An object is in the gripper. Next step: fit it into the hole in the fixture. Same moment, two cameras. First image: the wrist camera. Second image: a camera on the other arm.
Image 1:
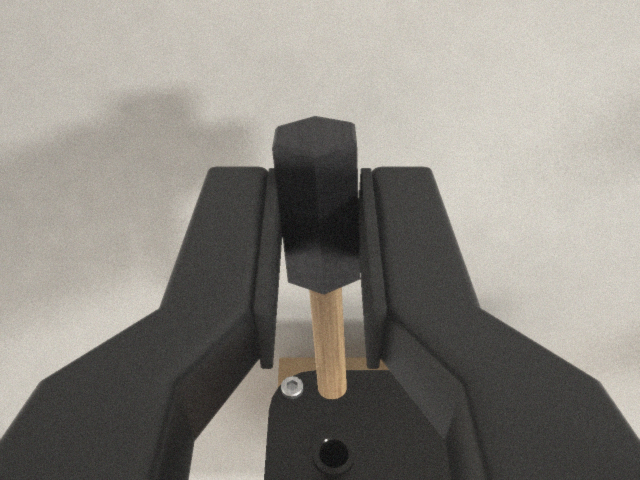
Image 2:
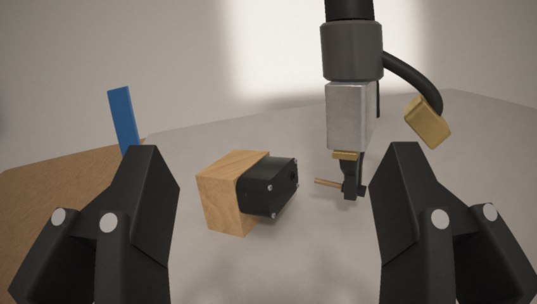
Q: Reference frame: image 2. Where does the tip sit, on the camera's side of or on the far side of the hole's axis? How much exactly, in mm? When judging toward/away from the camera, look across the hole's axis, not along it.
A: far side, 1.8 mm
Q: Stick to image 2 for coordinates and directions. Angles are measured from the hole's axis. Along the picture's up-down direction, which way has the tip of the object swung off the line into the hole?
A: Upward
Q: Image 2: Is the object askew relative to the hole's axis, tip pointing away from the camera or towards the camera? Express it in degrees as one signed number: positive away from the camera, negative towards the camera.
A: -8
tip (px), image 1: (332, 387)
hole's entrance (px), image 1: (333, 452)
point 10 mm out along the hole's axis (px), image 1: (334, 431)
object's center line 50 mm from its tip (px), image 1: (316, 160)
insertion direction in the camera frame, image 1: [0.00, 0.70, 0.71]
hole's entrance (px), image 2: (293, 176)
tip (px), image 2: (314, 180)
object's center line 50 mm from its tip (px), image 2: (361, 190)
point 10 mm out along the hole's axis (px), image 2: (302, 176)
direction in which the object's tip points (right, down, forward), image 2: [-0.92, -0.20, 0.34]
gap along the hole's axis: 23.4 mm
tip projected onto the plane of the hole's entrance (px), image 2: (294, 178)
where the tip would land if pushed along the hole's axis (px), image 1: (331, 440)
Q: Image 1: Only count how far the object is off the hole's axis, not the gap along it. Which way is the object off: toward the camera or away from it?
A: Away from the camera, 2.7 mm.
